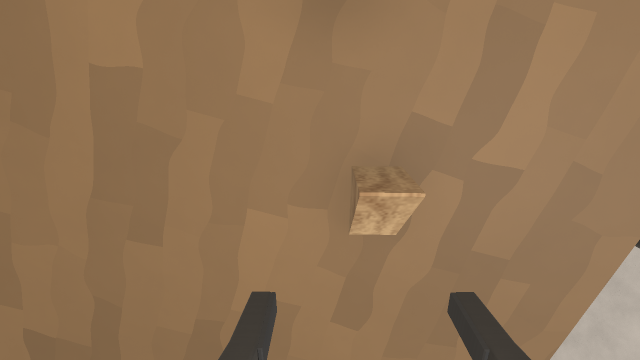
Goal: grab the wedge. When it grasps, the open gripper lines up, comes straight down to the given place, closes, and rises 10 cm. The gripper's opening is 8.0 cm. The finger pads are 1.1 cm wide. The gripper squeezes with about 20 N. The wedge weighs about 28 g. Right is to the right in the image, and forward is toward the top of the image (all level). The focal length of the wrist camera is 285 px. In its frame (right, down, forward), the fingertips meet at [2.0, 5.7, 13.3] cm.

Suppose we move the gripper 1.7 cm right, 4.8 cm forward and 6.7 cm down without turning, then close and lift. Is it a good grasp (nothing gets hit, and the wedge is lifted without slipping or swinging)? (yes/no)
no

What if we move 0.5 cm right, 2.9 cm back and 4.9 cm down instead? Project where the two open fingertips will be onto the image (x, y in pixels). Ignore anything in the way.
[297, 282] and [418, 282]

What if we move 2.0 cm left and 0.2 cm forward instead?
[234, 296] and [406, 297]
